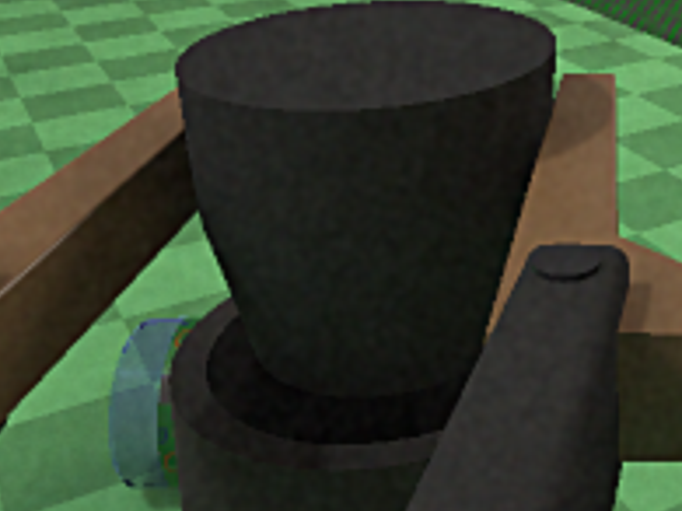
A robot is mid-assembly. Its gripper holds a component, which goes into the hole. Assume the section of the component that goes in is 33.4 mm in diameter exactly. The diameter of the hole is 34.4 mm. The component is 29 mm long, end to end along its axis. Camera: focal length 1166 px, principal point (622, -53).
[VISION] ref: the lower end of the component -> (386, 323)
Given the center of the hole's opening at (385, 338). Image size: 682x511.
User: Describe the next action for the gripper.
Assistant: It's lined up and straight, so push it straight in.

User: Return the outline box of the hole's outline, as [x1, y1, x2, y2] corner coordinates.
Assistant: [207, 258, 554, 444]

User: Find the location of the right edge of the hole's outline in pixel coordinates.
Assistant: (553, 317)

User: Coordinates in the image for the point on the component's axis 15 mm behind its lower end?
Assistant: (379, 183)

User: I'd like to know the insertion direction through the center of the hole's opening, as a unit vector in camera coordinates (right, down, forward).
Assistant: [0.01, 0.98, 0.21]

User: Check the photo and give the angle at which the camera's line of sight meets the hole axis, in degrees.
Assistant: 60

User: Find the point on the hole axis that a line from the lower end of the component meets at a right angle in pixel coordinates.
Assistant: (384, 324)

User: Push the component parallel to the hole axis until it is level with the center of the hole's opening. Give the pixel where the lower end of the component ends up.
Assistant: (387, 337)
